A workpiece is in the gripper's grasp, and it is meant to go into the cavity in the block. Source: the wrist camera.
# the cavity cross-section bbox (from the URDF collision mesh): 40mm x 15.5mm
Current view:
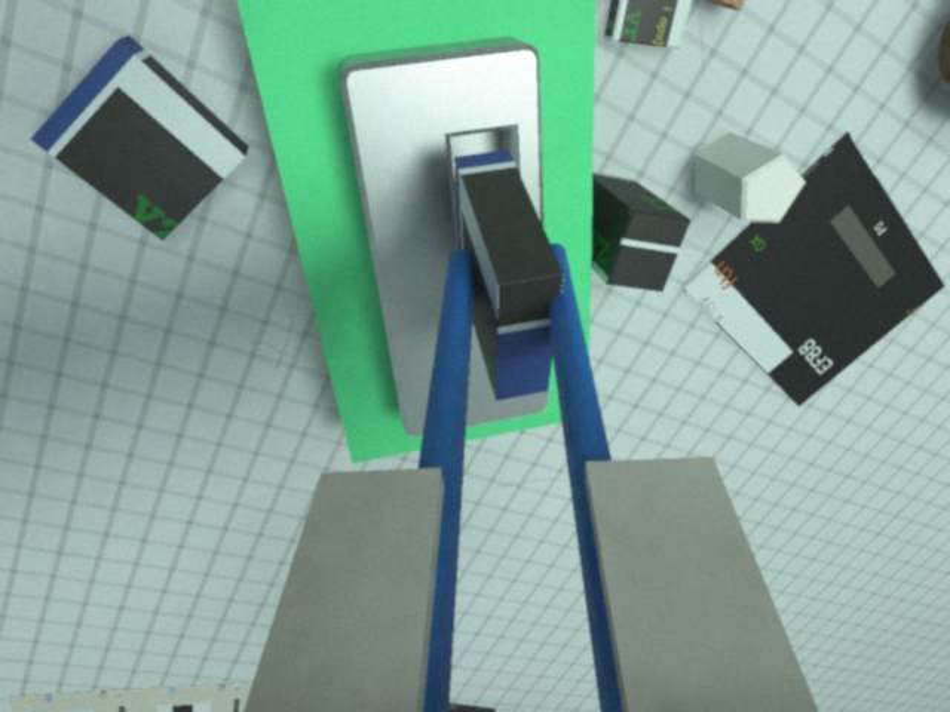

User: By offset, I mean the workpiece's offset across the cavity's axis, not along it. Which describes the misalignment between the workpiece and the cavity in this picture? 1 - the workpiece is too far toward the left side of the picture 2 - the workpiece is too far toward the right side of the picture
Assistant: 1

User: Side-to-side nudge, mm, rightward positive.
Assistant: 4.3 mm

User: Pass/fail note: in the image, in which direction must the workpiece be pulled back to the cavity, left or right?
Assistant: Right

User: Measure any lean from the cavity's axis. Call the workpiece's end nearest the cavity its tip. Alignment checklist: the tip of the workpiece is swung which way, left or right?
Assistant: left

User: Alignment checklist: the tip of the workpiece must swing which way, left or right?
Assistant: right

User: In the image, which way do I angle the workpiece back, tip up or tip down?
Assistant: Tip down

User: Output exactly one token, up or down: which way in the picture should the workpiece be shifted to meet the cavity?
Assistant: down

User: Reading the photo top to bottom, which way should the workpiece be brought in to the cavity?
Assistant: Toward the bottom

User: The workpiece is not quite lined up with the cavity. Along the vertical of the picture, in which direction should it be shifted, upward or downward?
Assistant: Downward
